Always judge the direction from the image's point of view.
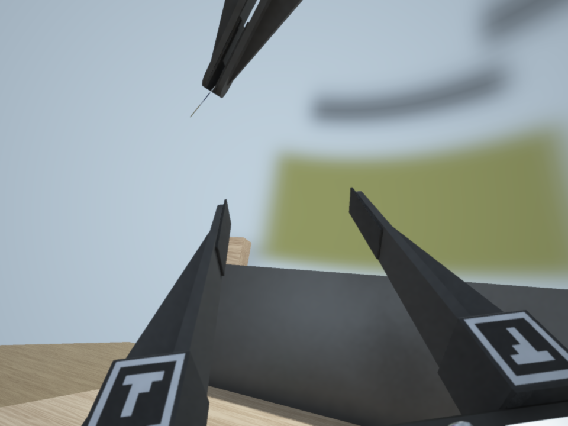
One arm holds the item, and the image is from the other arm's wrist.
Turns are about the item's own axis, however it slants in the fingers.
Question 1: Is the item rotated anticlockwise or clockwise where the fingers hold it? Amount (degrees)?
18° clockwise
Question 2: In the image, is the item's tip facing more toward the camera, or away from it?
toward
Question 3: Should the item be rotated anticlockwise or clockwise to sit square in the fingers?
anticlockwise
